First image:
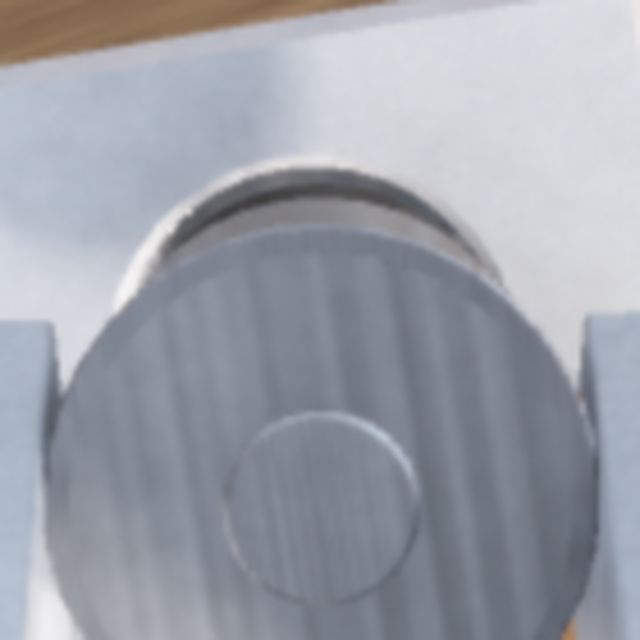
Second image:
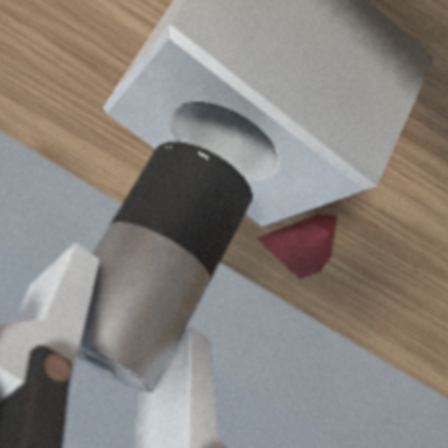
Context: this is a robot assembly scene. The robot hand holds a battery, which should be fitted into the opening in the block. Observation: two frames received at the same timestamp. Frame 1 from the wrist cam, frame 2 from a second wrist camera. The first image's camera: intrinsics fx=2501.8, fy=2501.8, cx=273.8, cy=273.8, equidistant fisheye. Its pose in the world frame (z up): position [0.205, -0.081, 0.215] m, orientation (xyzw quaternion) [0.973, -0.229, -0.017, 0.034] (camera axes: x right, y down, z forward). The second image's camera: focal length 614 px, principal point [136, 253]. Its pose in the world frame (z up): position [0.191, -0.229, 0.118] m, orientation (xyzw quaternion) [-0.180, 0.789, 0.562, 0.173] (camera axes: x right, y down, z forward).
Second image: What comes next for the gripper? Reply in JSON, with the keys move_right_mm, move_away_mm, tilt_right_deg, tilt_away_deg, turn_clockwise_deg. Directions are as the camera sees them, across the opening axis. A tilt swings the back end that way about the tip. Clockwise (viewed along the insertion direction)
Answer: {"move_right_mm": 0.4, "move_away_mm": 0.2, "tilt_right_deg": 0, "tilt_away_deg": 0, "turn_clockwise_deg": 0}
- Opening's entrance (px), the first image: [313, 362]
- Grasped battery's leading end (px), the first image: [320, 379]
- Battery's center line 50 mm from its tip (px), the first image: [321, 505]
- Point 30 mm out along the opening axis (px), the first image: [313, 418]
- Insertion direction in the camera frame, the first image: [0.02, -0.07, 1.00]
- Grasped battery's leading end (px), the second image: [202, 176]
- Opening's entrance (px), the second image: [222, 143]
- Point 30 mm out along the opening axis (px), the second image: [165, 245]
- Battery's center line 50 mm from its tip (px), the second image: [97, 363]
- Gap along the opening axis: 10.4 mm
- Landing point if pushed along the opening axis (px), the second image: [221, 142]
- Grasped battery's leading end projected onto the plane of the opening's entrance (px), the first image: [319, 362]
